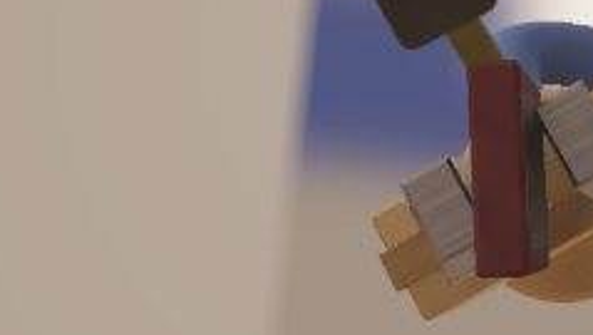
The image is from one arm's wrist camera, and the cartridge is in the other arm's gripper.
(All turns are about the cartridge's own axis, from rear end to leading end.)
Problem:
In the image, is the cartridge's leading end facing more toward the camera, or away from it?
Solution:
Toward
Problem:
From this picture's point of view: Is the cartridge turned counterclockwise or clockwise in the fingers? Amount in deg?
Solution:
Clockwise, 26 degrees
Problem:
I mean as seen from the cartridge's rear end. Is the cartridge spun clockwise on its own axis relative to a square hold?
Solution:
No
